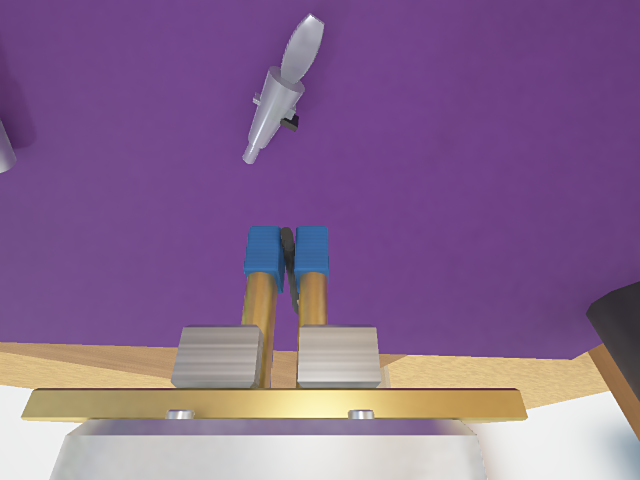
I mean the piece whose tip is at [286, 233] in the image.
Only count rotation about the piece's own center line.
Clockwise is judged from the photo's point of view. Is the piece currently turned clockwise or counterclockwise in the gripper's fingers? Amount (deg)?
20° counterclockwise
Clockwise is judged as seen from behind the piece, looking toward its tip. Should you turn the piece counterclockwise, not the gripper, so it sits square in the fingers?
yes
